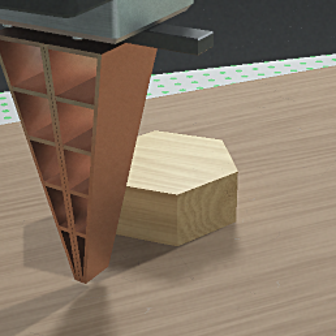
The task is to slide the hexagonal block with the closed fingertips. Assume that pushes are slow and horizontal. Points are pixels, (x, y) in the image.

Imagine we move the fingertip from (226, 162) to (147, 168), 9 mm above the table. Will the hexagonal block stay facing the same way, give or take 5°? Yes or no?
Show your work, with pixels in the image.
In the image, it goes mostly left.
The center of mass is at (165, 185). Projected to the push's height, it's at (165, 194).
The push's line passes above the center of mass.
Pushing left, above the center of mass, turns it counterclockwise.
Answer: No
